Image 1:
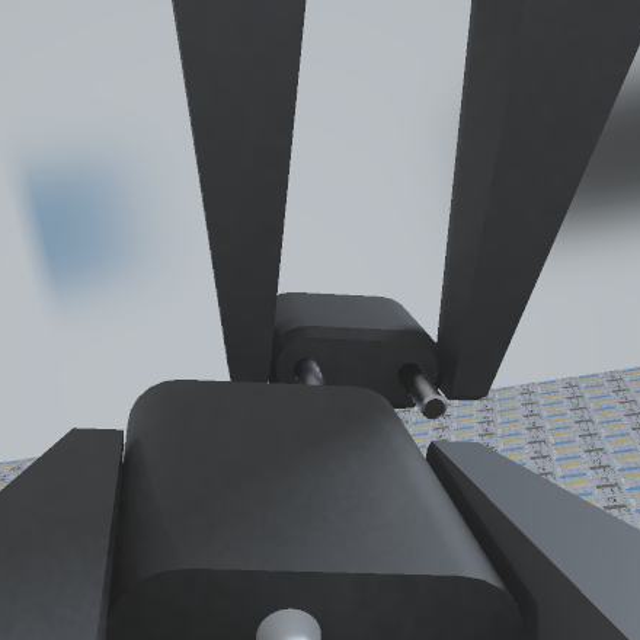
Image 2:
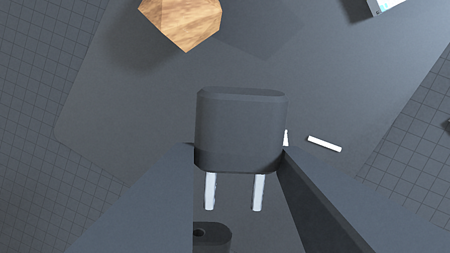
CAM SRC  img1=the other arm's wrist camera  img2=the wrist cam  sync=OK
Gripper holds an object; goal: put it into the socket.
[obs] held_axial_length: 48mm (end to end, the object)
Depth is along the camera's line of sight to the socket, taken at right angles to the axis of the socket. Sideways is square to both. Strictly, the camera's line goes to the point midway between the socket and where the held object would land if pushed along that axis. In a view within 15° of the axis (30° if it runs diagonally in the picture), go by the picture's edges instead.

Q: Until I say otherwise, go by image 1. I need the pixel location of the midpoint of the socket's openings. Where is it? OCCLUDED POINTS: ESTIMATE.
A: (245, 425)
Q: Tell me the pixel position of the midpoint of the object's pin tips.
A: (377, 405)
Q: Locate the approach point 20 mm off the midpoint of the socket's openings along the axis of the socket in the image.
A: (236, 381)
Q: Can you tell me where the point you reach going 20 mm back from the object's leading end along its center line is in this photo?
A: (356, 368)
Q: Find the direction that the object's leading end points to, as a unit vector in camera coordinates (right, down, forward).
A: [0.05, 0.30, -0.95]
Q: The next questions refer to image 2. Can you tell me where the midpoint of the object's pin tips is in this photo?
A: (232, 208)
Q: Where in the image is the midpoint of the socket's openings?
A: (174, 231)
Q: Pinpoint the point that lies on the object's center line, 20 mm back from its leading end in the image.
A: (236, 163)
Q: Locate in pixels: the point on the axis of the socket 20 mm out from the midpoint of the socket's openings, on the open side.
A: (176, 188)
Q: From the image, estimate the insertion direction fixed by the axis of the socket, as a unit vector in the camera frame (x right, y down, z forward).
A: [-0.07, 0.94, 0.32]
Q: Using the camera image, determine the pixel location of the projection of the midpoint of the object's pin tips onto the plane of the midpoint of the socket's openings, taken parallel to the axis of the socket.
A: (230, 232)
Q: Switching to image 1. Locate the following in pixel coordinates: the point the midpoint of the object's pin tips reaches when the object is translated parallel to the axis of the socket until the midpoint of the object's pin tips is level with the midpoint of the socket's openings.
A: (392, 431)
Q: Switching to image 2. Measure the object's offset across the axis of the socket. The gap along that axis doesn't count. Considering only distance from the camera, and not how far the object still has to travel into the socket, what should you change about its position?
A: Move it closer to the camera
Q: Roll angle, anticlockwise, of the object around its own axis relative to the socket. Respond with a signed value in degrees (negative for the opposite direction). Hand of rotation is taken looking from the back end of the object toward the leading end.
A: 0
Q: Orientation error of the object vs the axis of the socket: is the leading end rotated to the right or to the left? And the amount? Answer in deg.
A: 0 deg
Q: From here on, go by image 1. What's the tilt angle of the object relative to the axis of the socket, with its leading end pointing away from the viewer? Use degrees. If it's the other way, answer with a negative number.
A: -1
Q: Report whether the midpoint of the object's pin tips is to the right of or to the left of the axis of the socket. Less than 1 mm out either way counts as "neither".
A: right
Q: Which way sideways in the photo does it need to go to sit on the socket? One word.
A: left
